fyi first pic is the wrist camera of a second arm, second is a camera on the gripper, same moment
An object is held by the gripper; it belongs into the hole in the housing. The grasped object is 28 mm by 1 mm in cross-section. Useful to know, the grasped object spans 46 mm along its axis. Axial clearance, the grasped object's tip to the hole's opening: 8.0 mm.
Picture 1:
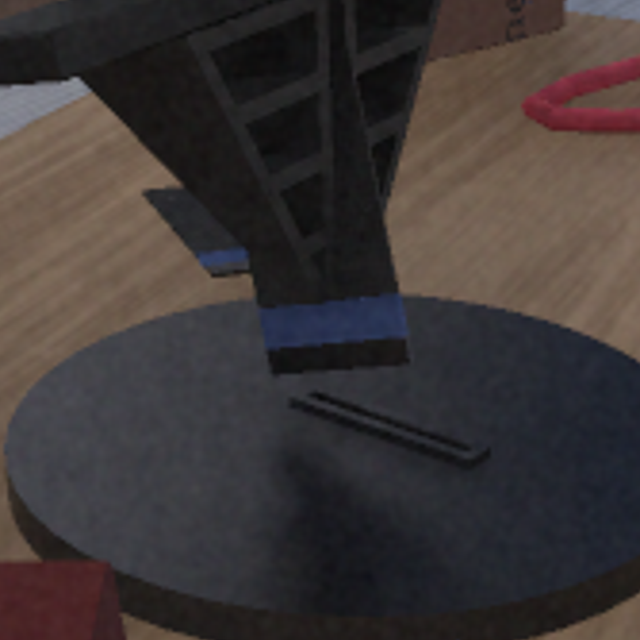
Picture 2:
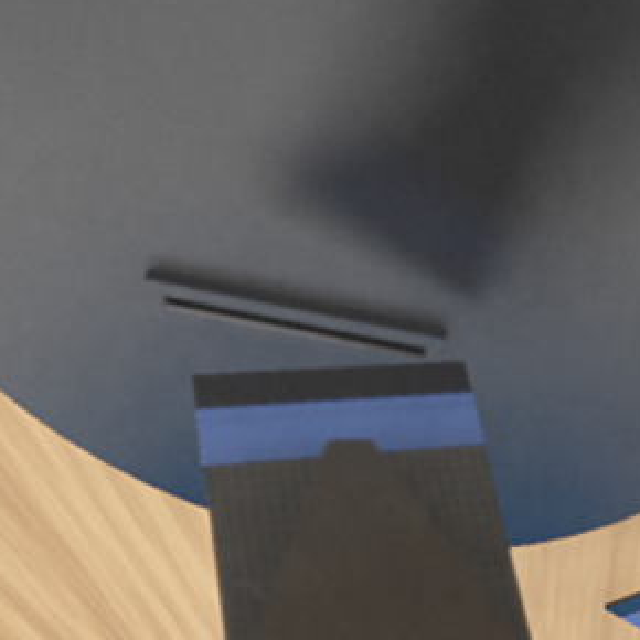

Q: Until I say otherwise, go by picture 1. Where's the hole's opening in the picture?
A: [387, 420]

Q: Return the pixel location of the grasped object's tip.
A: [340, 369]

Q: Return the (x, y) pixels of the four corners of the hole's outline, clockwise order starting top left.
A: [307, 395], [313, 391], [472, 446], [466, 450]

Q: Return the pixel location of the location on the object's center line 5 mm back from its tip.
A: [333, 335]

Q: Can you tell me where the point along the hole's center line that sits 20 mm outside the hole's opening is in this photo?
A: [391, 293]

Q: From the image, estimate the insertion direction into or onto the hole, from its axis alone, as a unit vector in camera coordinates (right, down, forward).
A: [-0.03, 0.90, 0.44]

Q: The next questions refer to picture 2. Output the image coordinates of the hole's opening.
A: [294, 327]

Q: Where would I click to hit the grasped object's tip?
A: [332, 369]

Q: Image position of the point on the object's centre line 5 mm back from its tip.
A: [340, 412]

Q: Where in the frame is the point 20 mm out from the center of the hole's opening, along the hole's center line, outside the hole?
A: [251, 477]

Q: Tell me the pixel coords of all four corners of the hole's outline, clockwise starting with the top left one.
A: [164, 297], [423, 348], [422, 357], [165, 306]

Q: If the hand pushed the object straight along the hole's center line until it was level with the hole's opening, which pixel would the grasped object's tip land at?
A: [347, 312]

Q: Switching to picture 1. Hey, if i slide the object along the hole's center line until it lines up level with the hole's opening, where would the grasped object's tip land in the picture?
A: [340, 419]

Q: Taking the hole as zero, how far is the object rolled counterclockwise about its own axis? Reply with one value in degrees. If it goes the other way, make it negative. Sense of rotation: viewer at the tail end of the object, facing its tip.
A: -5

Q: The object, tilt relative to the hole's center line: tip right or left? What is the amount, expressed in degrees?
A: right, 13°

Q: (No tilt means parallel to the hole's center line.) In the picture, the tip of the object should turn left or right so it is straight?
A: left

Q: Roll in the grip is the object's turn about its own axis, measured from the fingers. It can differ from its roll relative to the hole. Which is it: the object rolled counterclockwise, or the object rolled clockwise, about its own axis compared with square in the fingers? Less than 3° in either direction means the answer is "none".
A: clockwise

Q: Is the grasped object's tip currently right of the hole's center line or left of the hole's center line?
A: left

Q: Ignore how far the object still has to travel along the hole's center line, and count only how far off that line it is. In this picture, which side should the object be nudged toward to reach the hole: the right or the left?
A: It should be nudged toward the right.

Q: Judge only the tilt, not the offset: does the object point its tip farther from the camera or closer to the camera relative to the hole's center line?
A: closer

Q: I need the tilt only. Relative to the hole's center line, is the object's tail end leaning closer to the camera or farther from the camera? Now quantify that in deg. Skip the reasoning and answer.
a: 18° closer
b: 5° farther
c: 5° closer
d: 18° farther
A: d

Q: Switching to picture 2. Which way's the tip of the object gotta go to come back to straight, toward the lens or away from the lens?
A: Away

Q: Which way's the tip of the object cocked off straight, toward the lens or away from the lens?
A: Toward
